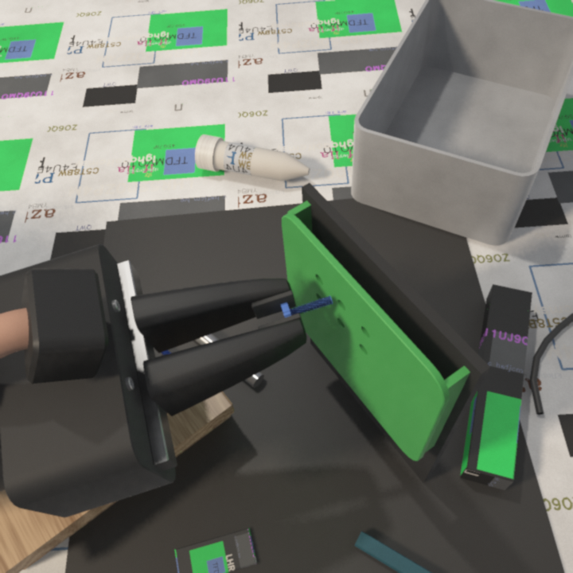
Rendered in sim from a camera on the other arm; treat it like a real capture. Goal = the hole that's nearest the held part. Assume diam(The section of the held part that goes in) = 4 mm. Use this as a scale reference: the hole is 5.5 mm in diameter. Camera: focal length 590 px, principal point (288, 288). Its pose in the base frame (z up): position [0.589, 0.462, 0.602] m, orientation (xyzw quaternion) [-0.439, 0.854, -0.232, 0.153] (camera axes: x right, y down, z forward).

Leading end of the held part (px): (331, 299)
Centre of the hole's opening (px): (341, 305)
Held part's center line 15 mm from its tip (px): (297, 310)
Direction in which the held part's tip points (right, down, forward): [0.95, -0.31, 0.03]
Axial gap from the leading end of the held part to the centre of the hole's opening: 1.8 mm
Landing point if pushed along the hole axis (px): (334, 297)
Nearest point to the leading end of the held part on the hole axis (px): (338, 307)
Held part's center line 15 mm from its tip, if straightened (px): (302, 318)

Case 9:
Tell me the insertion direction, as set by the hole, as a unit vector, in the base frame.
[0.00, -1.00, 0.00]

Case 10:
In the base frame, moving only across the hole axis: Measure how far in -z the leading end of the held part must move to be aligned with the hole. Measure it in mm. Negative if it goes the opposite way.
-0.1

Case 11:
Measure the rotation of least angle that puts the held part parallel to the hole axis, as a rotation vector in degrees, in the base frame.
[5, 0, 19]

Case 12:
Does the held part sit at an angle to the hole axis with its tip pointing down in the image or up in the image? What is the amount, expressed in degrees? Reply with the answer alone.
15° down

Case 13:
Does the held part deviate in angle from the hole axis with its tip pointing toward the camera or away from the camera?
Toward

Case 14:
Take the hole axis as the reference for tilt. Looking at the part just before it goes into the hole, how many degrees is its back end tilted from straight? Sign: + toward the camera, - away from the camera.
-13°

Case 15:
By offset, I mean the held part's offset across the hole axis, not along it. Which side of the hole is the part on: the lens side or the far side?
the far side

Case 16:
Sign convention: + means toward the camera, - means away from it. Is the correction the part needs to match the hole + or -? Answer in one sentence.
The correction is +.
